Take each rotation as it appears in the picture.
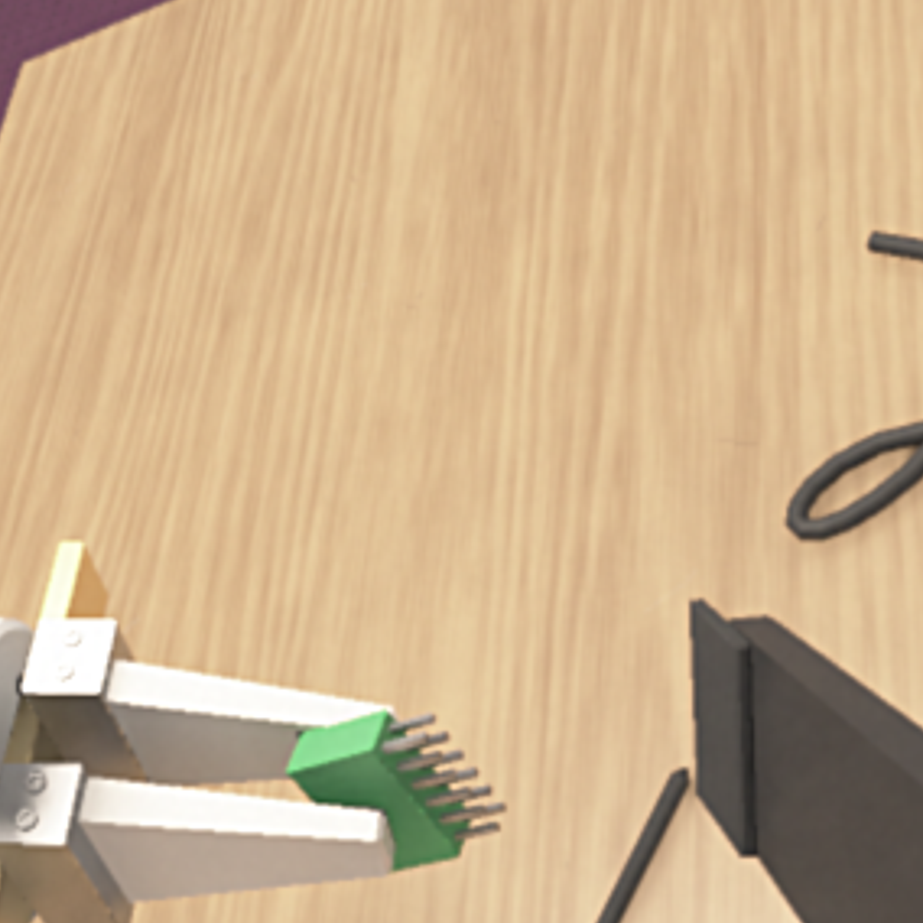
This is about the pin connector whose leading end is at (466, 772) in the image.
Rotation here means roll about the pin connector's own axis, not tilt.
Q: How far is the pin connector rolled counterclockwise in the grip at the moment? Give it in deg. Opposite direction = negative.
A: -15
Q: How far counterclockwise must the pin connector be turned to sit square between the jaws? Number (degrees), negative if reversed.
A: +15
